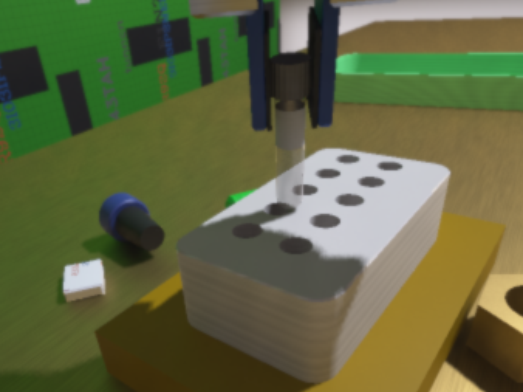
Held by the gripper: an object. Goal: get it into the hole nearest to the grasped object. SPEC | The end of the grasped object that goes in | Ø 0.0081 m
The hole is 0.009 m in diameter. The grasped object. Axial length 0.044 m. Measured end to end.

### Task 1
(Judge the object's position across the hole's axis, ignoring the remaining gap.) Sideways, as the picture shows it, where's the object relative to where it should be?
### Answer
Too far right
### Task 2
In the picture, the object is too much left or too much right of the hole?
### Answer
Too much right
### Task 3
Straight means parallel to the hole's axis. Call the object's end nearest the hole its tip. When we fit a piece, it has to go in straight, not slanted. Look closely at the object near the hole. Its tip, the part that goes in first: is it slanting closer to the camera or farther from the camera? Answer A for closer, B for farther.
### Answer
B
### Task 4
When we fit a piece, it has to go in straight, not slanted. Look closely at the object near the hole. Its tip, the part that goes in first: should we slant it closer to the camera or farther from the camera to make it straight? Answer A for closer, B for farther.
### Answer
A
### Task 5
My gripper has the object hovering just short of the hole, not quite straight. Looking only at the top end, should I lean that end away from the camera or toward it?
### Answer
Away from the camera.
